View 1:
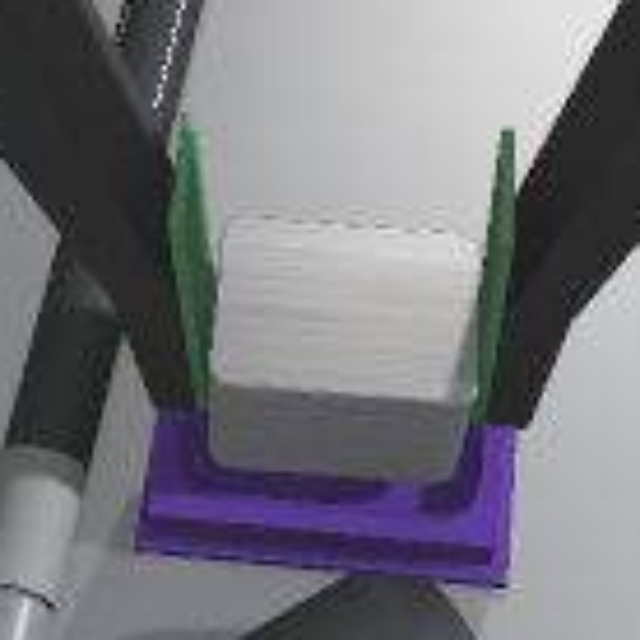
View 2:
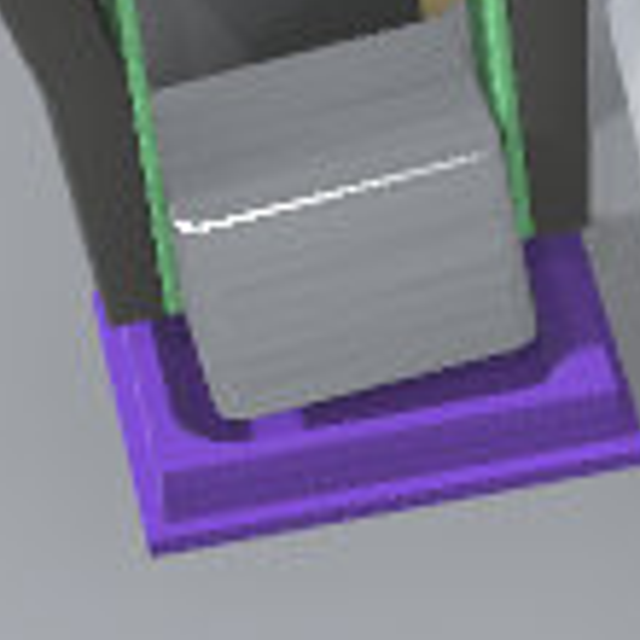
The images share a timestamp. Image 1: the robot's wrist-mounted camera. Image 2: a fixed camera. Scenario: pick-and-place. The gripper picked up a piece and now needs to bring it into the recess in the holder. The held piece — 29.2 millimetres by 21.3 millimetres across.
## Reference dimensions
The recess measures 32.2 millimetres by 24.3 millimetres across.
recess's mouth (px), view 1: (335, 404)
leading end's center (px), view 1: (336, 395)
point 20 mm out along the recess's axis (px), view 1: (335, 323)
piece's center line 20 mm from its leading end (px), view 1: (347, 314)
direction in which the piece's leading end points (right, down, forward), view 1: [-0.06, 0.46, 0.88]
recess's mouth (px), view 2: (358, 319)
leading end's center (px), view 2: (358, 315)
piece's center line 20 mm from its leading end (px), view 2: (319, 137)
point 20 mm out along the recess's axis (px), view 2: (333, 139)
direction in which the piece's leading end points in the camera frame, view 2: [0.13, 0.74, 0.66]
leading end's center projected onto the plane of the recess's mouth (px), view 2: (359, 324)
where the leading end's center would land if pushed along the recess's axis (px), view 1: (336, 398)

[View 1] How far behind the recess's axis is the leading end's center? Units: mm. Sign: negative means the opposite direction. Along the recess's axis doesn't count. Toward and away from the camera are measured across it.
0.7

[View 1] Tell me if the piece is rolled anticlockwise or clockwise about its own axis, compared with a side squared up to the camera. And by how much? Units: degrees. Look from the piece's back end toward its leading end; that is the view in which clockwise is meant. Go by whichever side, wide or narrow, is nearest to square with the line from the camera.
anticlockwise, 3.4 degrees

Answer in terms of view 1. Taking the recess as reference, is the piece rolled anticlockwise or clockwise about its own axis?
anticlockwise

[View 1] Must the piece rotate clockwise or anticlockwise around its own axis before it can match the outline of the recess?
clockwise

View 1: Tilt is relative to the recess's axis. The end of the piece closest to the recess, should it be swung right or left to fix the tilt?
It should be swung right.

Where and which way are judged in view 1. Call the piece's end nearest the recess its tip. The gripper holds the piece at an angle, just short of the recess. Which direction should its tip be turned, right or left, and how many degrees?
Right, 3.4 degrees
